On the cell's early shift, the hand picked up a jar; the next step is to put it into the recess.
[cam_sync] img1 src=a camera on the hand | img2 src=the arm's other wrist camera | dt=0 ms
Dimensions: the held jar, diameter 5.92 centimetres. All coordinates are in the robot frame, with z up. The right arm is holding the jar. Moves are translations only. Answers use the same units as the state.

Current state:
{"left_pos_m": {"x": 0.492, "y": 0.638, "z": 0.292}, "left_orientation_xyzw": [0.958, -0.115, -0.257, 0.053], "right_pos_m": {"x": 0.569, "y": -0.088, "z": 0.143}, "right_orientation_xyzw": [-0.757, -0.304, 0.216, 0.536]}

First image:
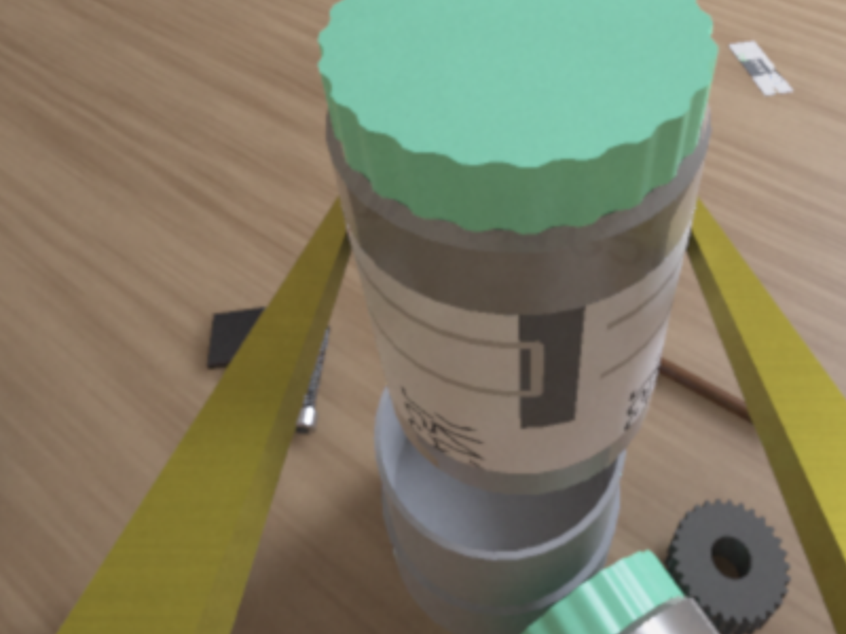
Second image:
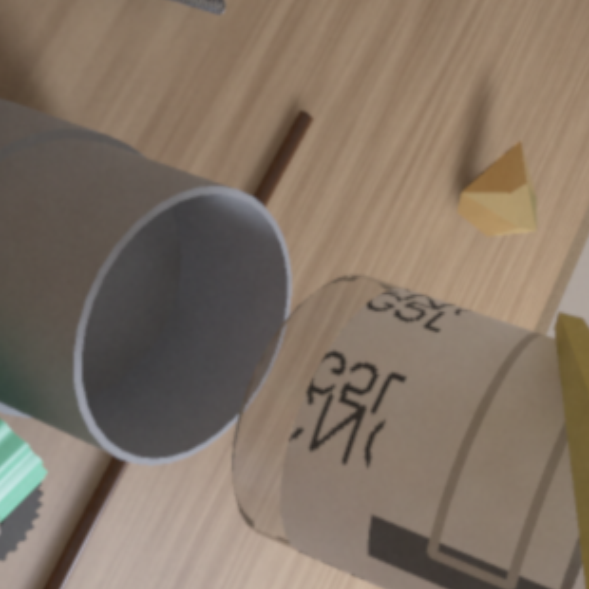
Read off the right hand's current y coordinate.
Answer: -0.088 m
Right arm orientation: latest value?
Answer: [-0.757, -0.304, 0.216, 0.536]
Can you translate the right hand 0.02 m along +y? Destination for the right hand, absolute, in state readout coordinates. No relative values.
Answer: {"x": 0.569, "y": -0.068, "z": 0.143}
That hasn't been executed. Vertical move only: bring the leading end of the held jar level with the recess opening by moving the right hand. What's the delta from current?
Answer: {"x": 0.000, "y": 0.000, "z": -0.034}
